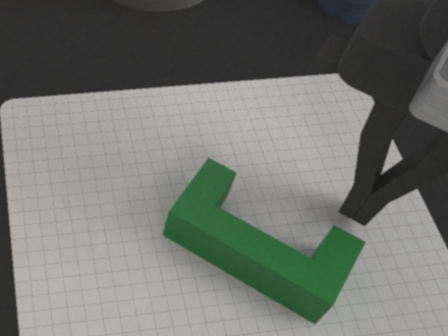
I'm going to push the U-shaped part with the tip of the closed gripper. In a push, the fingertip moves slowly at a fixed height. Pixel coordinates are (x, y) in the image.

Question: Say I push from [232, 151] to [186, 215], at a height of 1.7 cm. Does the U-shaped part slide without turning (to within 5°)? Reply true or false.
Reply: false
